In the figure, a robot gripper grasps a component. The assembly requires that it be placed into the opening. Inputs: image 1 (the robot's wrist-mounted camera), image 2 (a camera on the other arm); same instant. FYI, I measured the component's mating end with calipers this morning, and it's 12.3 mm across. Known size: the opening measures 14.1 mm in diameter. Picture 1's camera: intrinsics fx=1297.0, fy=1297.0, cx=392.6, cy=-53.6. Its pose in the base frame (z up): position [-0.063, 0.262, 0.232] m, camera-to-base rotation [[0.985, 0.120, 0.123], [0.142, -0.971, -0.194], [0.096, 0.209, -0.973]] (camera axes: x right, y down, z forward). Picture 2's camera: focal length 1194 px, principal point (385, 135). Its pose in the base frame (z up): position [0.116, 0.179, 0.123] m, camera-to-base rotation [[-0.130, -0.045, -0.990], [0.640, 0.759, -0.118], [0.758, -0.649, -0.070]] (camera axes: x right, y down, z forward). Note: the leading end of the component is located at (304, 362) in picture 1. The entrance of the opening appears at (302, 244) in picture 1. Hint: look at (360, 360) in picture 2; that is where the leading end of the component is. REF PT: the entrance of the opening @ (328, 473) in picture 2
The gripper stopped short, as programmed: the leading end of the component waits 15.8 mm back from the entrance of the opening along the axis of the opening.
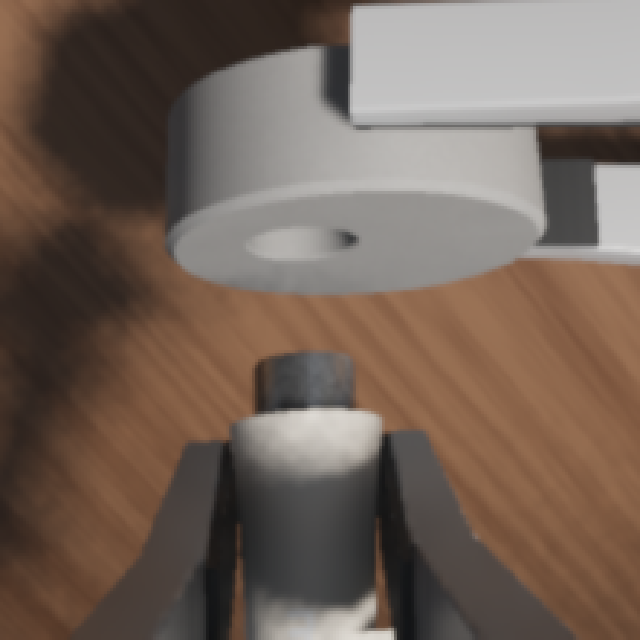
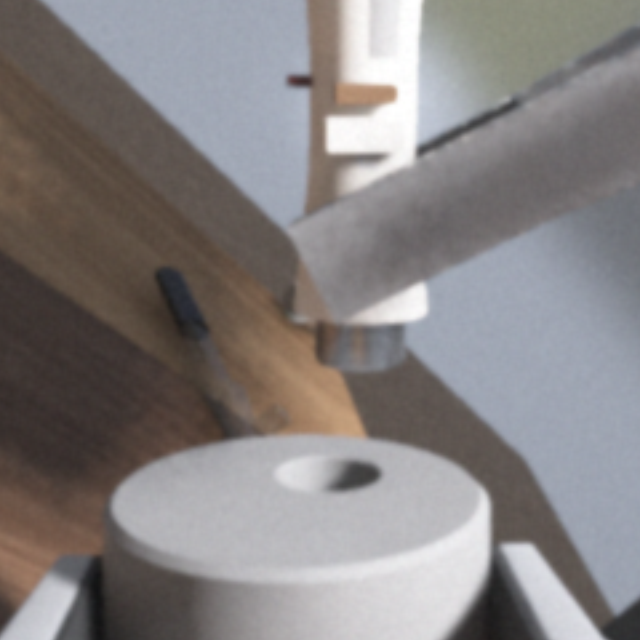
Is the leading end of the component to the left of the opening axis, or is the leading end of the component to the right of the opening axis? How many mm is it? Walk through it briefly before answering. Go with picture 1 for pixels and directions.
Tip at (304, 362), opening at (302, 244)
Gap along the axis ≈ 15.8 mm
Pushed straight in, it lands at (300, 234)
Its miss has a component of 1.5 px left
Scale that way ≈ 7.81 px/mm
Offset = 1.5 / 7.81 = 0.2 mm
Answer: 0.2 mm left
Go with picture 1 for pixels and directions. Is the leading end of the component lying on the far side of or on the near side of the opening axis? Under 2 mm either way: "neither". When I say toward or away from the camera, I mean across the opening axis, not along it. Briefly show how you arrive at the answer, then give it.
Picture 1: tip at (304, 362), opening at (302, 244)
Picture 2: tip at (360, 360), opening at (328, 473)
Let g be the gap along the axis, d the offset away from picture 1's camera, and s the offset to the right in picture 1
s ≈ -0.2 mm
In picture 1 it looks 14.0 mm out along the axis: 0.96 g + 0.28 d = 14.0
In picture 2 it looks 4.2 mm across the axis (right is positive): -1.0 d - 0.07 s = 4.2
Solving: g = 15.8 mm, d = -4.2 mm
Answer: Near side
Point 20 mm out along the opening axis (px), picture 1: (307, 404)
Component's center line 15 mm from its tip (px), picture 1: (307, 495)
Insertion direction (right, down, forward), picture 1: [-0.06, -0.87, 0.48]
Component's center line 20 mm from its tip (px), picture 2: (361, 215)
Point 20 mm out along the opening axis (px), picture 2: (329, 330)
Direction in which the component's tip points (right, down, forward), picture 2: [-0.01, 1.00, 0.06]
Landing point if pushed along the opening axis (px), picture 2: (359, 473)
